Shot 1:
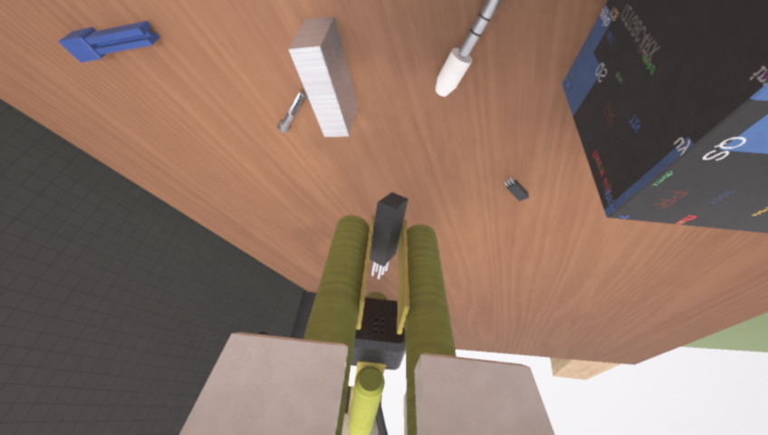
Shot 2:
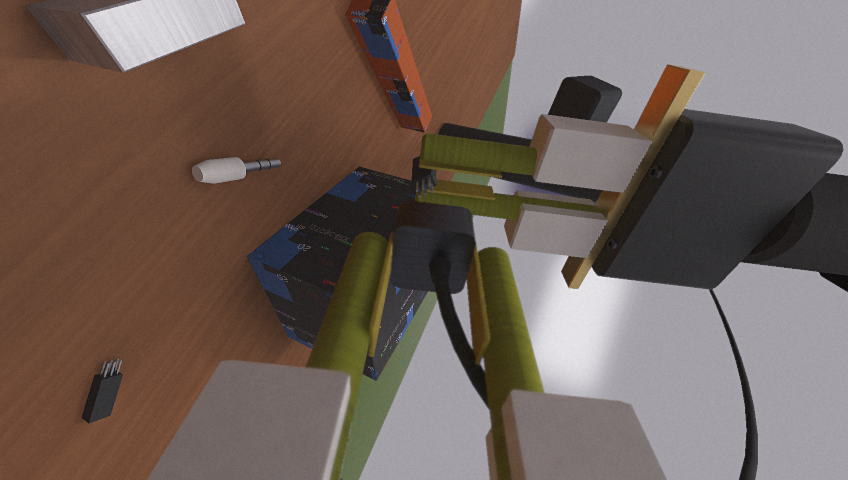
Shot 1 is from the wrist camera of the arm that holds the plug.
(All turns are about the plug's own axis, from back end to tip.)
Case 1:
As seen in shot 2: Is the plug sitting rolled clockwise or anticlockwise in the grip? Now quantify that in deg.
Anticlockwise, 28.7 deg
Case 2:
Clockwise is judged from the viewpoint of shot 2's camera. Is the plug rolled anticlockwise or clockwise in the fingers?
Anticlockwise
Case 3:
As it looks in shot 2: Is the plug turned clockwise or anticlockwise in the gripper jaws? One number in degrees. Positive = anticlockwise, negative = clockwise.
+28.7
